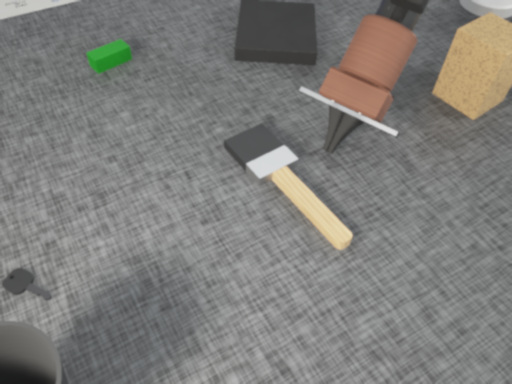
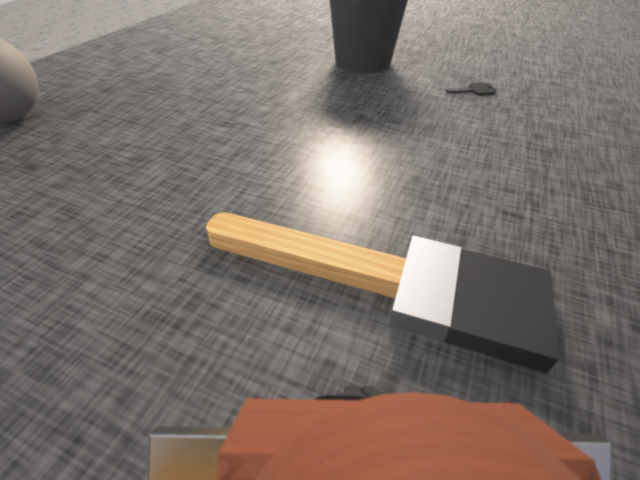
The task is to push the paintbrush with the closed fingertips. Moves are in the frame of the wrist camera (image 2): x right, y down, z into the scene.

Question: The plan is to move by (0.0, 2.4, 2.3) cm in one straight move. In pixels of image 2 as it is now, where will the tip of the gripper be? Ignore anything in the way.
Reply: (353, 425)

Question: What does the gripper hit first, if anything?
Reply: The table
